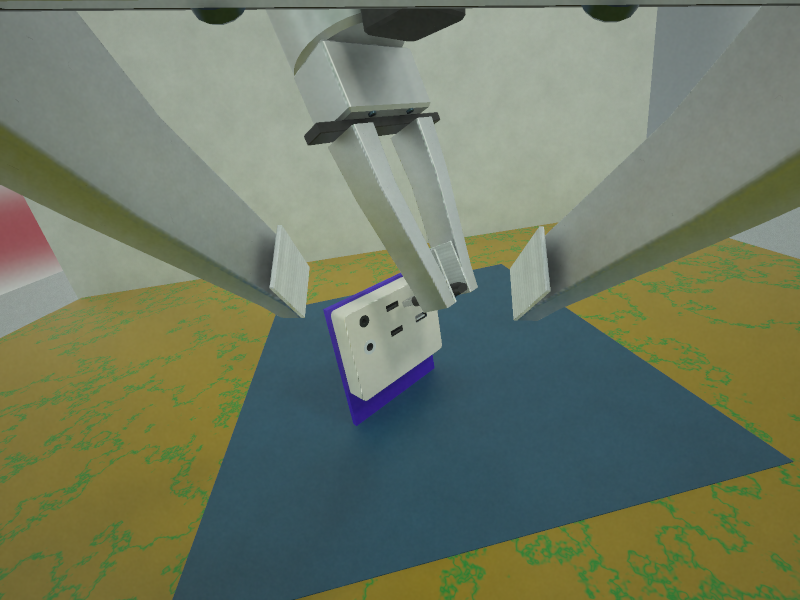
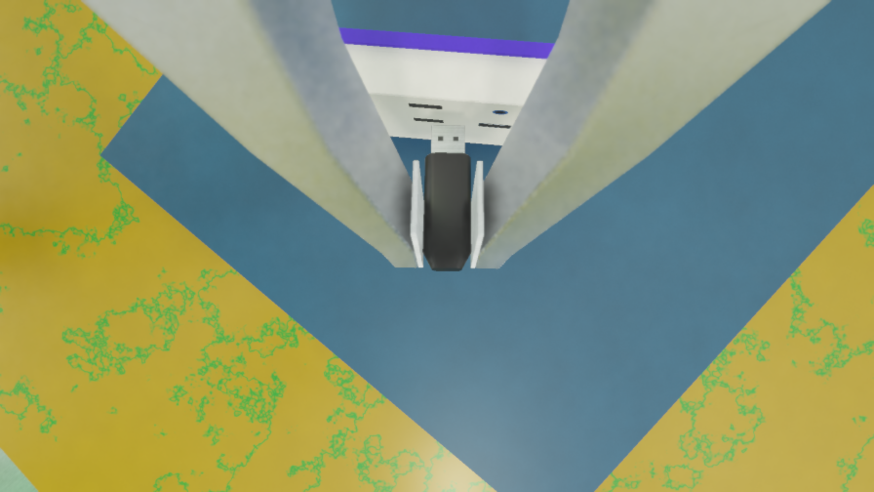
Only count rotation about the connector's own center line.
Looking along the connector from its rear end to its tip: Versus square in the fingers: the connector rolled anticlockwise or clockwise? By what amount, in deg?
0°
